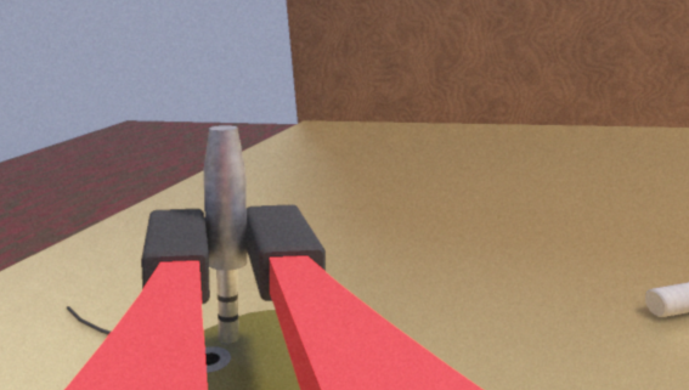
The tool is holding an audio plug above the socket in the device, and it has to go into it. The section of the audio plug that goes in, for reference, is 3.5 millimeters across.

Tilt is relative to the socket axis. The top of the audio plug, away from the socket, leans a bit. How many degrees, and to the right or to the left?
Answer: 5° to the right
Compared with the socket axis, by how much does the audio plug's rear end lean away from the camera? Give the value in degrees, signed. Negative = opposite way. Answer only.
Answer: 2
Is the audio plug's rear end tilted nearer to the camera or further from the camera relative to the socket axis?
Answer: further
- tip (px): (228, 340)
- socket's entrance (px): (209, 359)
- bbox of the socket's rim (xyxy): [198, 352, 220, 365]
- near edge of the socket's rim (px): (210, 365)
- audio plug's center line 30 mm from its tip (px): (224, 168)
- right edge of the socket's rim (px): (220, 357)
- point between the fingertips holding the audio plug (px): (224, 228)
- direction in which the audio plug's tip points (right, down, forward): [0.03, 0.99, 0.16]
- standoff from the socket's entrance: 2.8 mm
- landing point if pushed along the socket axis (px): (230, 355)
